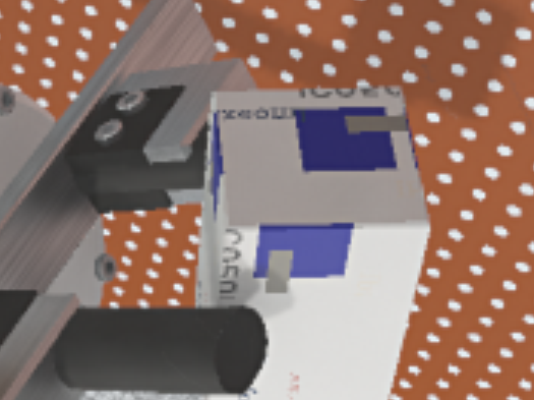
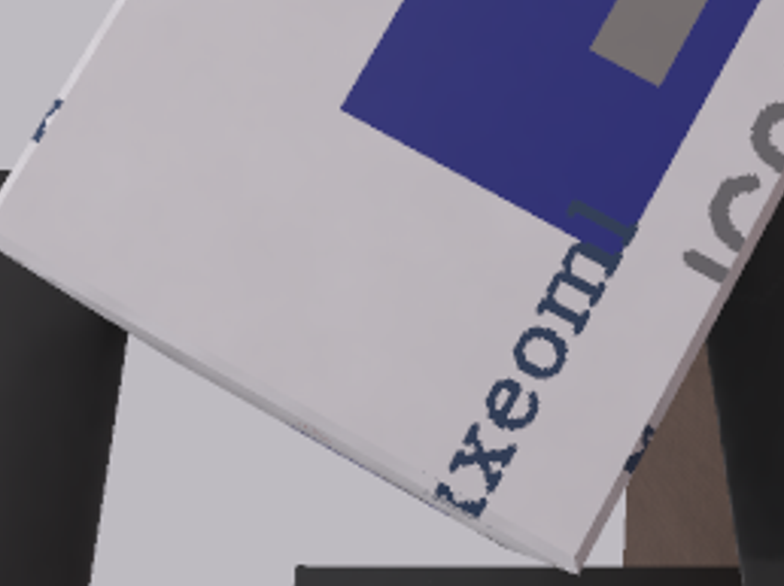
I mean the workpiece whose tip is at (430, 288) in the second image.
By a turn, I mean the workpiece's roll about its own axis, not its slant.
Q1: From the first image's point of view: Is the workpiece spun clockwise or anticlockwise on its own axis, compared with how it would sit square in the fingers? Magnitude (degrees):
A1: Anticlockwise, 29°
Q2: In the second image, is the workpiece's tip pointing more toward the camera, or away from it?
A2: Away
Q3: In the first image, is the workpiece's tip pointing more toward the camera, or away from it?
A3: Toward
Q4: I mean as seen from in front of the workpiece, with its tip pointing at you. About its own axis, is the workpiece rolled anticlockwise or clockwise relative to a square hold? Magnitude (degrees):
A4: Anticlockwise, 29°
